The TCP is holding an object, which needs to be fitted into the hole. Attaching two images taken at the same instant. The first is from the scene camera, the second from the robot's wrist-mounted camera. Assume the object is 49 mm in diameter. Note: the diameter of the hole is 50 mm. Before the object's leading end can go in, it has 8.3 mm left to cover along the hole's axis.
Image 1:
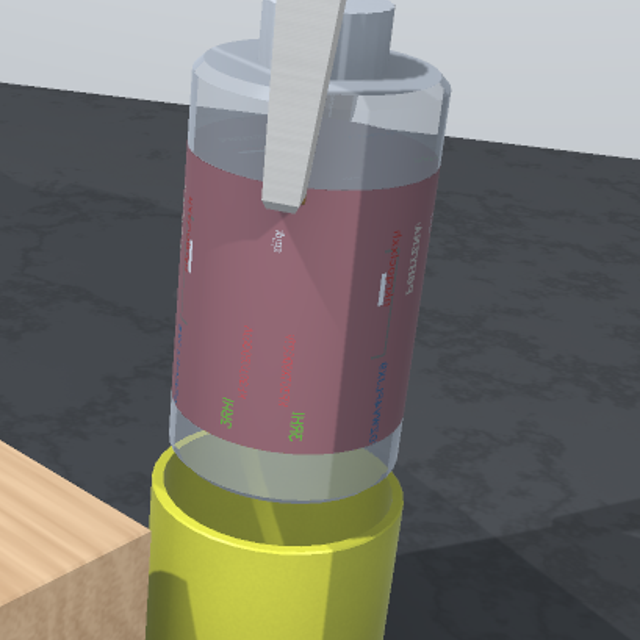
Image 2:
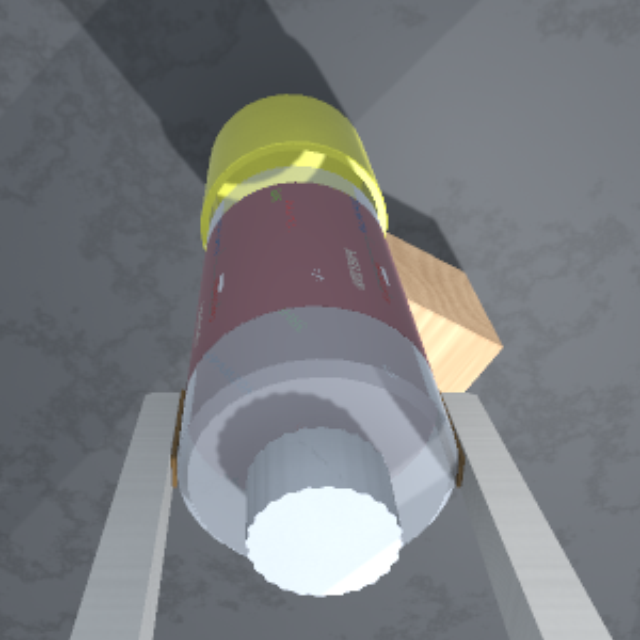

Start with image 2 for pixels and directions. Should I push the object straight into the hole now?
Yes. It's lined up and straight, so slide it straight in.
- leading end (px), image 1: (282, 448)
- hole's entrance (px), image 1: (277, 482)
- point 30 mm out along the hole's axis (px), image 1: (290, 358)
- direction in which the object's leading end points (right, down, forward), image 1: [-0.06, 0.90, 0.43]
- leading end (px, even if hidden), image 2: (294, 242)
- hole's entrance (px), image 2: (293, 229)
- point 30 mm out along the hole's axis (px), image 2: (299, 285)
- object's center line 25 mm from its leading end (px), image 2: (299, 292)
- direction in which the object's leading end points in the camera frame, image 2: [0.00, -0.40, 0.92]
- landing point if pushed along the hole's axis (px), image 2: (292, 228)
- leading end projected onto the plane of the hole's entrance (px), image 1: (278, 481)

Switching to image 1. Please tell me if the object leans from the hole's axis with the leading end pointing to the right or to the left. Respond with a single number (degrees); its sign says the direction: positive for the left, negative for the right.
0
